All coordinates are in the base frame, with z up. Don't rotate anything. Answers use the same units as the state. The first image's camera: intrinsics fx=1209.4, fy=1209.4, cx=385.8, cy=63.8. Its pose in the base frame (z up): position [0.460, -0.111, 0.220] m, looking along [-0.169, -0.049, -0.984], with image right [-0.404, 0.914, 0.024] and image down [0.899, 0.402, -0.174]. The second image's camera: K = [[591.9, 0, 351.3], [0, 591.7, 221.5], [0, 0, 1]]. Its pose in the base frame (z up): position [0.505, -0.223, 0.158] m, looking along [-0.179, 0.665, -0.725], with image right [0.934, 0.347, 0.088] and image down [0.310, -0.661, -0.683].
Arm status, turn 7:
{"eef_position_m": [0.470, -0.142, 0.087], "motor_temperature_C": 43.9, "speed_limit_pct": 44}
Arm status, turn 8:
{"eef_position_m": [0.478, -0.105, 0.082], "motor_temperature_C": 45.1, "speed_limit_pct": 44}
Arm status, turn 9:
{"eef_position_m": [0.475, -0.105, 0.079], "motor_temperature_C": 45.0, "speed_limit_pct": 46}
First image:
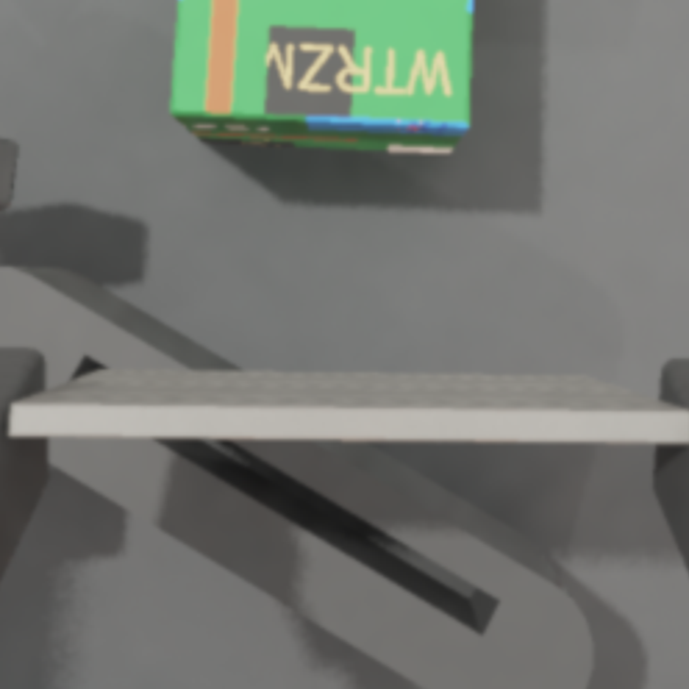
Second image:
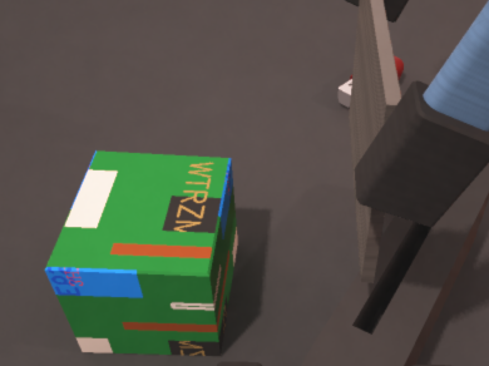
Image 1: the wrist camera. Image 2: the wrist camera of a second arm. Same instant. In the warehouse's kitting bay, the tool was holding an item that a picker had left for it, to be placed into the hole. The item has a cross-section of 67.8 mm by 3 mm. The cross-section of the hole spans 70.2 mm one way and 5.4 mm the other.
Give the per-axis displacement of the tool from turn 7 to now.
[0.005, 0.037, -0.008]
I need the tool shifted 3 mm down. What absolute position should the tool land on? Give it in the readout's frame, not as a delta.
[0.475, -0.105, 0.076]
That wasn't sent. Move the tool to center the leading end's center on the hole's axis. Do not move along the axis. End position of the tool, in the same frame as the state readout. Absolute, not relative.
[0.494, -0.107, 0.079]
